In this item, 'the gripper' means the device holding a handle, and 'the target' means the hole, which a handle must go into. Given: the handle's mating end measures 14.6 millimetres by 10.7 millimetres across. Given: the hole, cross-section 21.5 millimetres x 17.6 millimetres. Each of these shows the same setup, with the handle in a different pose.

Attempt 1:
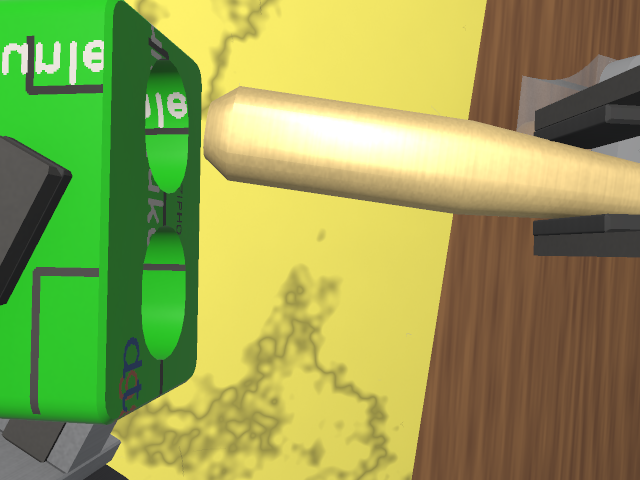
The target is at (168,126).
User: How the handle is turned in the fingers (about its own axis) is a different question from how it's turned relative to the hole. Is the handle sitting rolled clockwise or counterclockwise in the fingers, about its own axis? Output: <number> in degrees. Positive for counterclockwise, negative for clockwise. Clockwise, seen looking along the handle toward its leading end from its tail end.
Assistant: +1
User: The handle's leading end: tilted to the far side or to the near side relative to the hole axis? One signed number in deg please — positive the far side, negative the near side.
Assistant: -8
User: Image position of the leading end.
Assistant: (209,129)

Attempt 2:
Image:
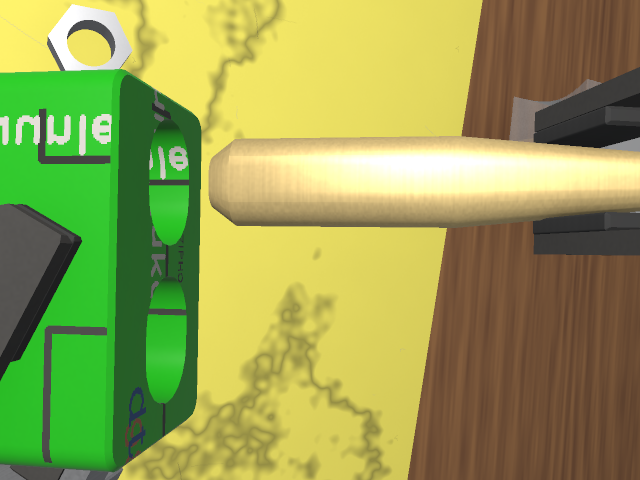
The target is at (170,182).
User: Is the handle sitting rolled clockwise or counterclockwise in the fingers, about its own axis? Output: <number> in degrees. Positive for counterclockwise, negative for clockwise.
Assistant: 0
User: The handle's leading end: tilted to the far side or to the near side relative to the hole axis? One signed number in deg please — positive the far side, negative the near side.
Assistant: 0
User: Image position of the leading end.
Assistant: (214,182)

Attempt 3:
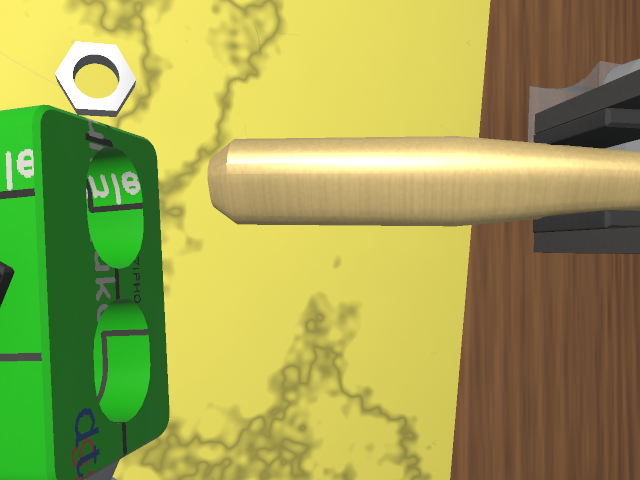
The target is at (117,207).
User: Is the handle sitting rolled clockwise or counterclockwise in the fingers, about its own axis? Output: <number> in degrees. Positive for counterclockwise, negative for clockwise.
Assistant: +30
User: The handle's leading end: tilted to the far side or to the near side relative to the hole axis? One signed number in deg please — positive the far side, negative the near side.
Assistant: -5
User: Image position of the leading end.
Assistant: (214,182)

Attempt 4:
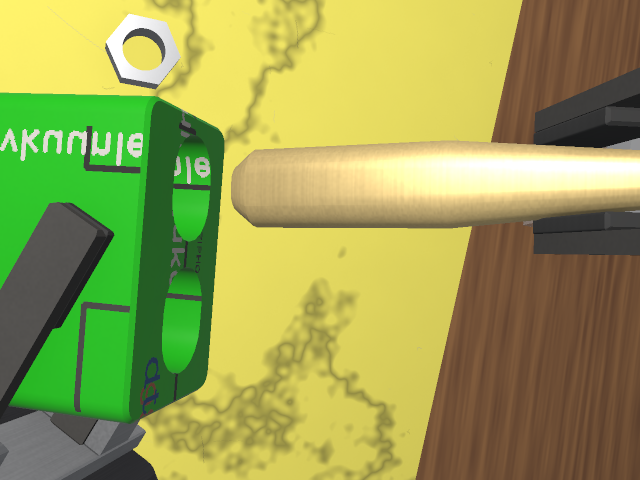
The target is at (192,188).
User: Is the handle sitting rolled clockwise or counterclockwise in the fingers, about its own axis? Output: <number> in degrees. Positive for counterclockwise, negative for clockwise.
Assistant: 0
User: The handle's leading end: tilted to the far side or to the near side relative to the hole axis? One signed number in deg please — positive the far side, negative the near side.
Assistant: +9
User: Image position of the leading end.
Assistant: (239,189)

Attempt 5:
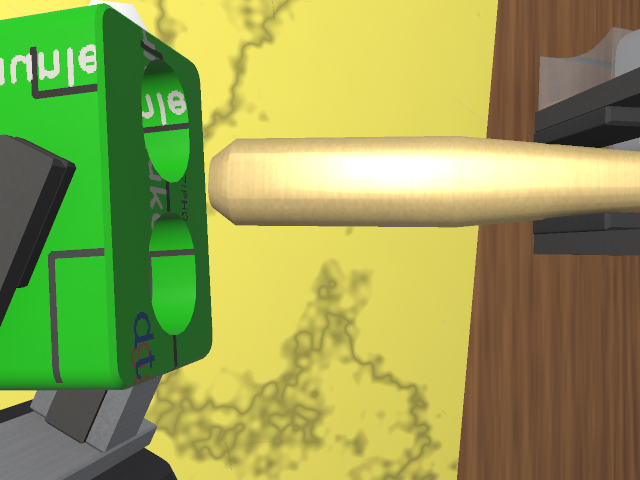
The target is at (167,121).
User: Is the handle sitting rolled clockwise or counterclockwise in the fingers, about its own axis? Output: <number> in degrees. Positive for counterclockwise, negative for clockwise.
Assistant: -6
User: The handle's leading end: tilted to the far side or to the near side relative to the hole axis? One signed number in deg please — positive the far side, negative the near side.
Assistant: -4
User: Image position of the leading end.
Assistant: (214,182)

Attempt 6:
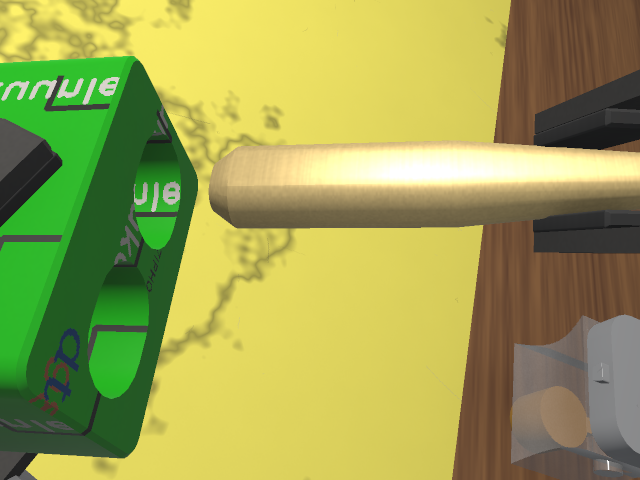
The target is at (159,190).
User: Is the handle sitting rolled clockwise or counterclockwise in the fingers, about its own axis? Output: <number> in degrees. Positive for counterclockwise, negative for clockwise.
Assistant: -31
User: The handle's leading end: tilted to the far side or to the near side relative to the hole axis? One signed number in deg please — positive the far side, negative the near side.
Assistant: 0
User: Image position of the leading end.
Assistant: (216,187)

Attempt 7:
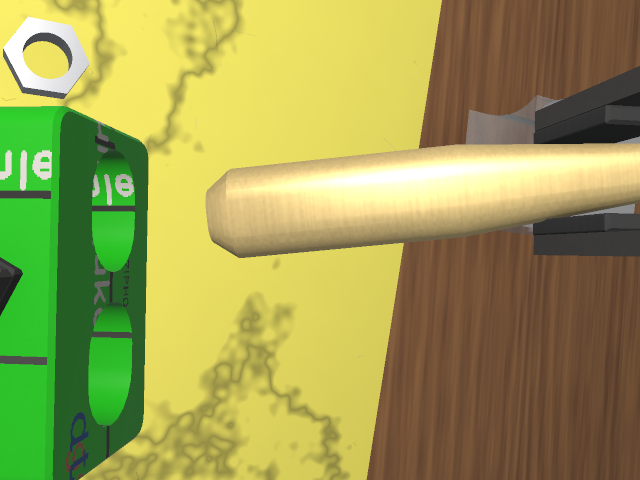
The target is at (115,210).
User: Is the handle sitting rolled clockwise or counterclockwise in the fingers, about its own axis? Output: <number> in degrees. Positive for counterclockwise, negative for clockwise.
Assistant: +5
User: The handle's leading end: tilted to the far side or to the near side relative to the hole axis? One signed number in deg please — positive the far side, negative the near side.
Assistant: -1
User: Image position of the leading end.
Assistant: (211,216)

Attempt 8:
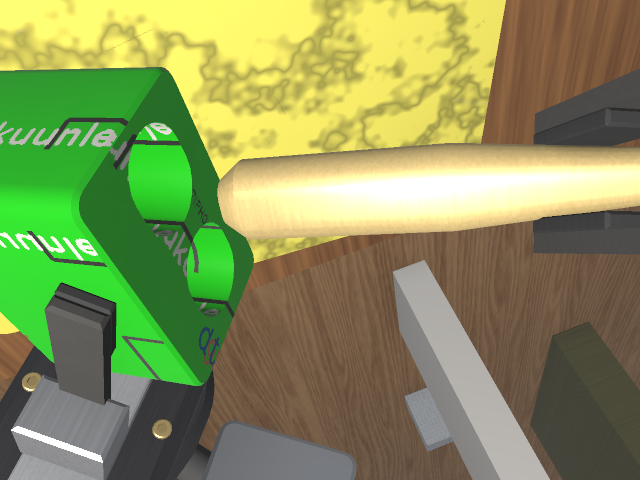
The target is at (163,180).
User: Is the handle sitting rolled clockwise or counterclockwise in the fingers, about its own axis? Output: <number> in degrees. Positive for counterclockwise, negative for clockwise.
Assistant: +28
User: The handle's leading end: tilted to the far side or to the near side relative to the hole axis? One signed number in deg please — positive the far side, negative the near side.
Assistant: -3
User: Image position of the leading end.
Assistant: (226,201)
